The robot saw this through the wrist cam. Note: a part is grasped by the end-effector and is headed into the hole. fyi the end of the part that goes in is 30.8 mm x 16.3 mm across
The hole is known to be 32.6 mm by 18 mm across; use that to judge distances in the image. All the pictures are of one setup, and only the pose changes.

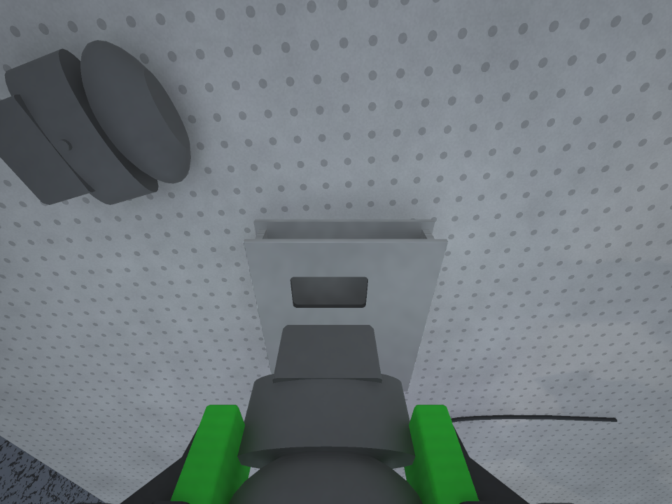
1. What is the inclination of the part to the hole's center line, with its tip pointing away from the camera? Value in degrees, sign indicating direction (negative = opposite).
0.0
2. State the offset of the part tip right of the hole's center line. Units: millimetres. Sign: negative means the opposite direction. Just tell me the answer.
0.0
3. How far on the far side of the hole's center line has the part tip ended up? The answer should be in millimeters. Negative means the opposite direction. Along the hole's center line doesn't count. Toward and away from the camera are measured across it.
0.0
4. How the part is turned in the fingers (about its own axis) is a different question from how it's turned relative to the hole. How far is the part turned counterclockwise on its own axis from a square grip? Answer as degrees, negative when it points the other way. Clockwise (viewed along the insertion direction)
0.0
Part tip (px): [328, 339]
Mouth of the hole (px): [329, 293]
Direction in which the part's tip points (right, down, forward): [0.00, -0.54, 0.84]

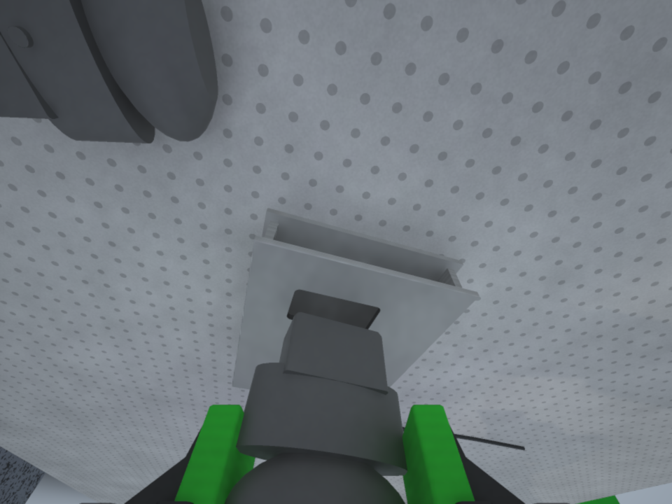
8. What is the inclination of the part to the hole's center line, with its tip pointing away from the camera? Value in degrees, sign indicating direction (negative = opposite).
0.0
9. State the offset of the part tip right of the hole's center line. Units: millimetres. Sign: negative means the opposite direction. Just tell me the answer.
0.1
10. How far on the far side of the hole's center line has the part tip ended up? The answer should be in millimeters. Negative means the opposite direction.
-0.5
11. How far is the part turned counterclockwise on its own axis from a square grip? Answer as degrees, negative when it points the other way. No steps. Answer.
-20.2
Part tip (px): [332, 334]
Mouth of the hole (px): [332, 313]
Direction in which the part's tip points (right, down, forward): [0.04, -0.63, 0.78]

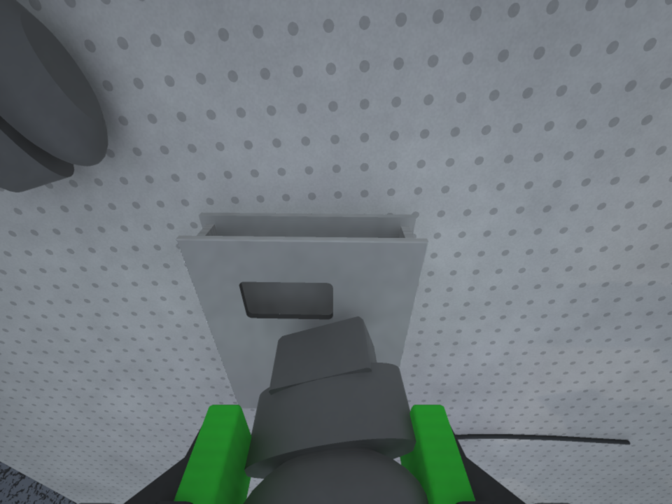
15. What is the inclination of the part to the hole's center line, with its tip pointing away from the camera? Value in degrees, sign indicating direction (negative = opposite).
2.0
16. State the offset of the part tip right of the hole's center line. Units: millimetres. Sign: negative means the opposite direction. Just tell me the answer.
15.6
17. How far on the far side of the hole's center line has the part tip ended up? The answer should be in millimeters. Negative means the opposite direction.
8.9
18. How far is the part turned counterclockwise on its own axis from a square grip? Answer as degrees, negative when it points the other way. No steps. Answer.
19.0
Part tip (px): [326, 340]
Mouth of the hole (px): [287, 301]
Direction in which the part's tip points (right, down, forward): [-0.02, -0.53, 0.85]

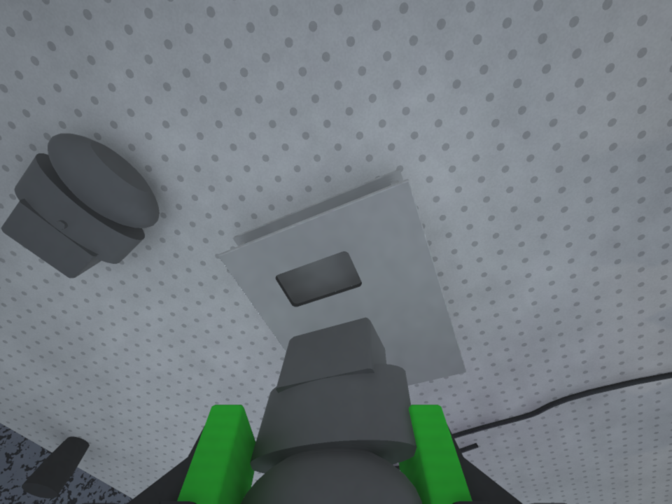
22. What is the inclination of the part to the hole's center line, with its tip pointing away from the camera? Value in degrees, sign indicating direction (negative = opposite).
-2.8
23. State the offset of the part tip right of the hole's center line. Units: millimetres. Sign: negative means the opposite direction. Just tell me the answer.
9.0
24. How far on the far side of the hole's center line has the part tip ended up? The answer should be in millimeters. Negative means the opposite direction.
10.3
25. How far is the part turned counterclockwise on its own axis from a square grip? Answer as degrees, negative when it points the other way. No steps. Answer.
24.5
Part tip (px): [336, 342]
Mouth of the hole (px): [318, 280]
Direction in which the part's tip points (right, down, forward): [0.08, -0.51, 0.86]

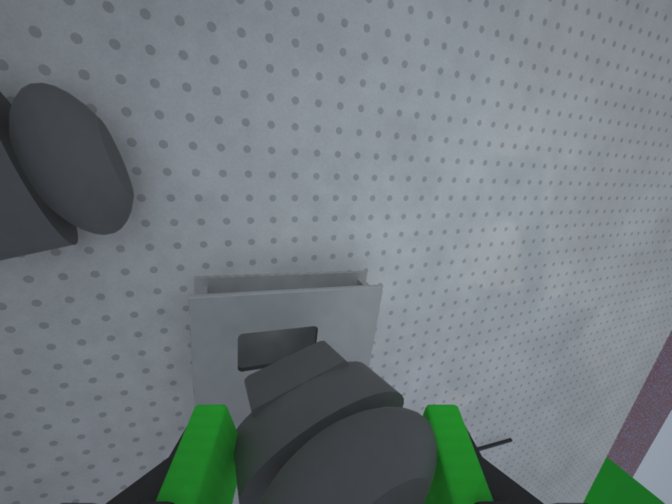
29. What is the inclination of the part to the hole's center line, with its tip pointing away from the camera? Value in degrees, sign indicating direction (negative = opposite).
14.1
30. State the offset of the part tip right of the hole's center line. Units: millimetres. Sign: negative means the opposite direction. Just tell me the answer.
2.0
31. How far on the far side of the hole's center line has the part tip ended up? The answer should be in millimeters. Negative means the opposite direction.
0.4
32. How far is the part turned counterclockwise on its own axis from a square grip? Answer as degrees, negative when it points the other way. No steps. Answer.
16.4
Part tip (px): [291, 376]
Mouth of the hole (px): [279, 348]
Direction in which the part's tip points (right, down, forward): [-0.41, -0.04, 0.91]

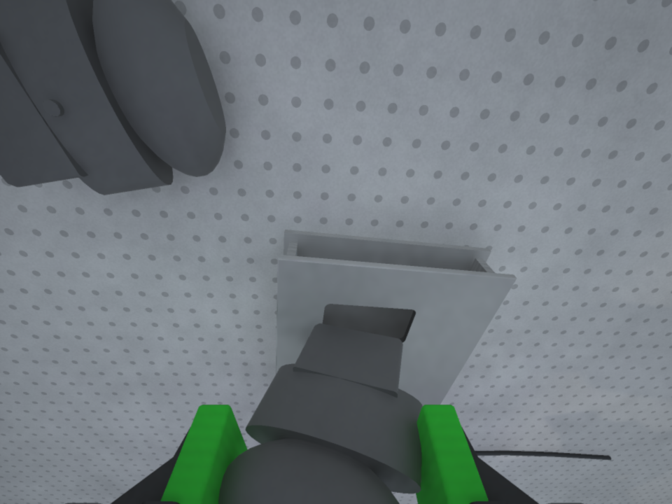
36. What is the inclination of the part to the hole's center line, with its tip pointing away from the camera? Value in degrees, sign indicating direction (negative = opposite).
6.9
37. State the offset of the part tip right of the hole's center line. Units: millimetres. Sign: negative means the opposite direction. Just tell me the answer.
-4.6
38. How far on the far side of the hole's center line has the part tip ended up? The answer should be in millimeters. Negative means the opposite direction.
4.5
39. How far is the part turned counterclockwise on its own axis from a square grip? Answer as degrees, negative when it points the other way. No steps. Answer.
2.4
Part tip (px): [357, 346]
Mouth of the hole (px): [367, 324]
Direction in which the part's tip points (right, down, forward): [0.30, -0.45, 0.84]

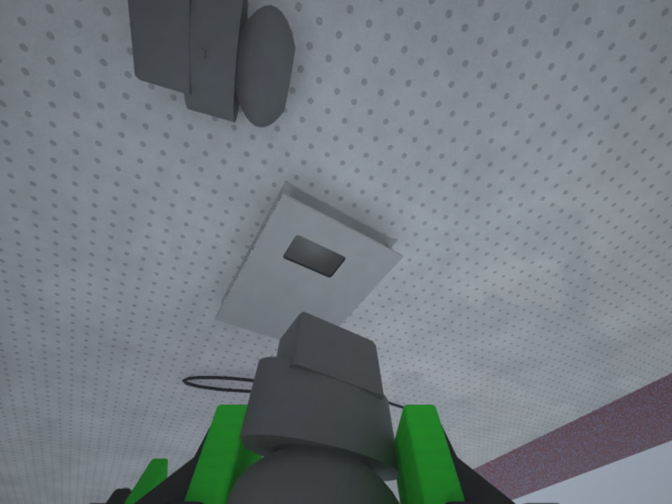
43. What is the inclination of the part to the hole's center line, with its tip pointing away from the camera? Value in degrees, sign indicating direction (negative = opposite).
2.1
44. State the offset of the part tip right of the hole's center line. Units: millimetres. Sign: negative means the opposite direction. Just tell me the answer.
4.8
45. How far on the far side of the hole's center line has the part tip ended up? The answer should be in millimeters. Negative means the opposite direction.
-11.5
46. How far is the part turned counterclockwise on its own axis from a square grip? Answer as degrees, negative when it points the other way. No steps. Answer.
-31.8
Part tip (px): [328, 339]
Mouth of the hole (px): [314, 257]
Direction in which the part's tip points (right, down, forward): [0.00, -0.54, 0.84]

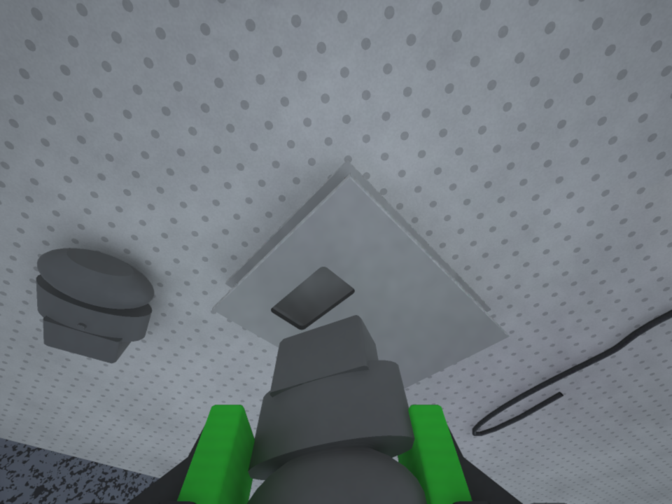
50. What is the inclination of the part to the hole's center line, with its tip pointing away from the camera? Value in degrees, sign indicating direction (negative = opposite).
1.7
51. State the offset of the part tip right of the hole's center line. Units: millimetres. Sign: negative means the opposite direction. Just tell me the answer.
6.9
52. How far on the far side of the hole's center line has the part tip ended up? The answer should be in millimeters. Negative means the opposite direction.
3.6
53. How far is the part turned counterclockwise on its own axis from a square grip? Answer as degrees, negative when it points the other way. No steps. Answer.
24.3
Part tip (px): [327, 341]
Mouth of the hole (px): [311, 301]
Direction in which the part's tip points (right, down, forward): [-0.01, -0.52, 0.85]
